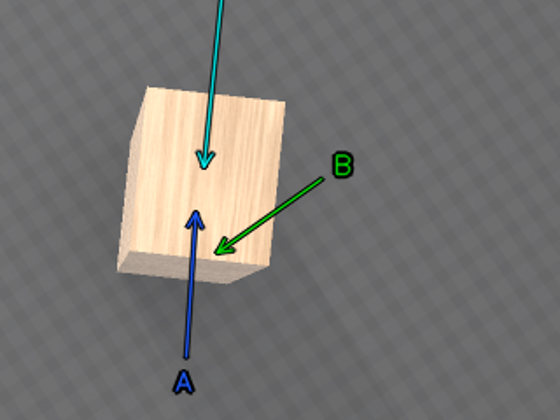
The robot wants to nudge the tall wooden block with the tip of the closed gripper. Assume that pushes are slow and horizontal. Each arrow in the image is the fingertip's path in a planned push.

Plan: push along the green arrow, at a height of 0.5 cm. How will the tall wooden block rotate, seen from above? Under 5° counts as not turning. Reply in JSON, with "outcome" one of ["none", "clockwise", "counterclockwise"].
{"outcome": "clockwise"}
